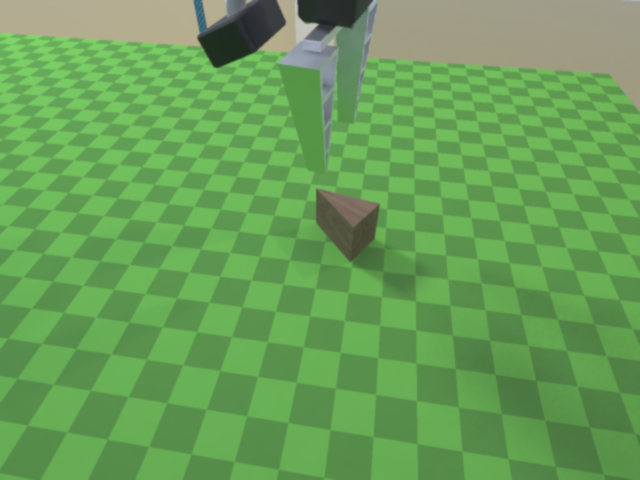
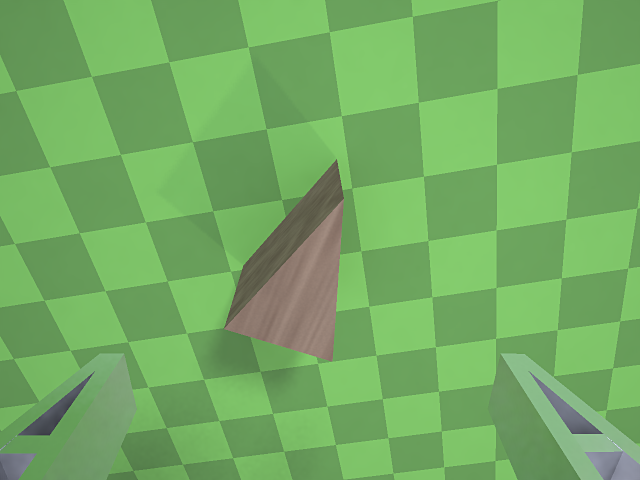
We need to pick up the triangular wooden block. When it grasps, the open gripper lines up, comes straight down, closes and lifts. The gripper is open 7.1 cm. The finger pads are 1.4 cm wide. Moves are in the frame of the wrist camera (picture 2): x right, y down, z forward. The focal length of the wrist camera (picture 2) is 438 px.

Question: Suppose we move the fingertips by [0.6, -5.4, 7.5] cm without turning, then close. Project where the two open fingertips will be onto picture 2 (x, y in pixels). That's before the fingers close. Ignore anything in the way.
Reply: [235, 167] and [428, 168]

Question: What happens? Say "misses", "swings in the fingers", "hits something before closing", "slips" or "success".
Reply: success
